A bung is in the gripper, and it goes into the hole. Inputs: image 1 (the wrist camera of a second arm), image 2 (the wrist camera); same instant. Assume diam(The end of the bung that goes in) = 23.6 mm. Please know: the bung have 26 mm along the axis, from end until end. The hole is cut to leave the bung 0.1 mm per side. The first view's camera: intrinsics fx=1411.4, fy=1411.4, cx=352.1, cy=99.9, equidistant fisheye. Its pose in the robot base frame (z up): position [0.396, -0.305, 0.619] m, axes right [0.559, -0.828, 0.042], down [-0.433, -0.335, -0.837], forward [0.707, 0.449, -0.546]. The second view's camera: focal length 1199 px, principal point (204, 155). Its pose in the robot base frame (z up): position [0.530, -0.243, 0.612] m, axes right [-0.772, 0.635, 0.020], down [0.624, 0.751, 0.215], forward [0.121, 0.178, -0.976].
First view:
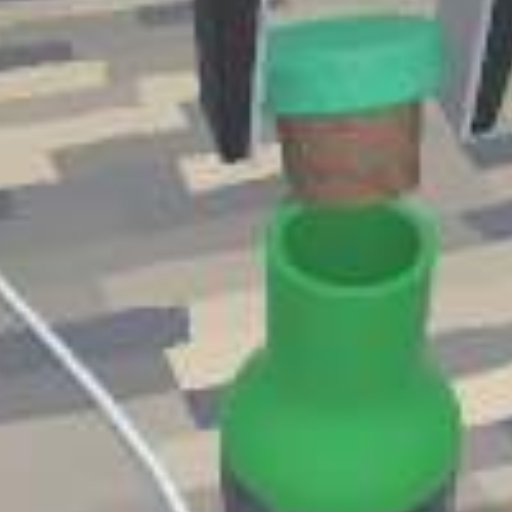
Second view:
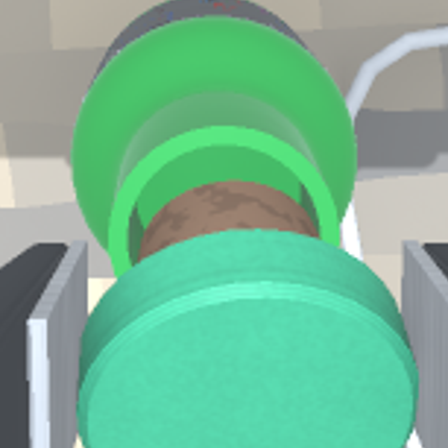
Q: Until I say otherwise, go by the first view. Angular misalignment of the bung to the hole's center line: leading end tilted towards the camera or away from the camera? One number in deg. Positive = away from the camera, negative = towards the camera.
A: -20

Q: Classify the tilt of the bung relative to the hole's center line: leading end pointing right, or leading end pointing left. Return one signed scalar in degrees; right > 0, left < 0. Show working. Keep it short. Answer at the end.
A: Leading end at (357, 188)
20 mm back along its center line: (343, 67)
If it were straight, that would be at (362, 84)
The difference has a component of 20.5 px left
At about 6.43 px/mm, that's 20.5 / 6.43 = 3.2 mm
Its back end leans asin(3.2 / 20) = 9° that way, so its leading end points right
Final answer: 9

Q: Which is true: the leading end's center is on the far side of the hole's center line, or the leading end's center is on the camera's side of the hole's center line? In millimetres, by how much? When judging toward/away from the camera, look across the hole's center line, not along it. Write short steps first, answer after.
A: The first view: leading end at (357, 188), hole at (351, 241)
The second view: leading end at (229, 253), hole at (224, 239)
Let g be the gap along the axis, d the offset away from the first view's camera, and s the offset to the right in the first view
s ≈ 0.5 mm
In the first view it looks 8.5 mm out along the axis: 0.78 g + 0.63 d = 8.5
In the second view it looks 1.7 mm out along the axis: 0.28 g + 0.86 d - 0.41 s = 1.7
Solving: g = 12.4 mm, d = -1.8 mm
Final answer: camera's side, 1.8 mm

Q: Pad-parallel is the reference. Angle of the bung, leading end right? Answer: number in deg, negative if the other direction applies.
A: 4
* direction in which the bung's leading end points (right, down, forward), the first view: [0.11, 0.97, 0.23]
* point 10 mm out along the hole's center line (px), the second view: (227, 264)
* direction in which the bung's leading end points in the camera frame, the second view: [-0.06, -0.56, 0.83]
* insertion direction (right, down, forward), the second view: [-0.02, -0.21, 0.98]
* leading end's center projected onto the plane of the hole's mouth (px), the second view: (225, 223)
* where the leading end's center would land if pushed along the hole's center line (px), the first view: (353, 248)
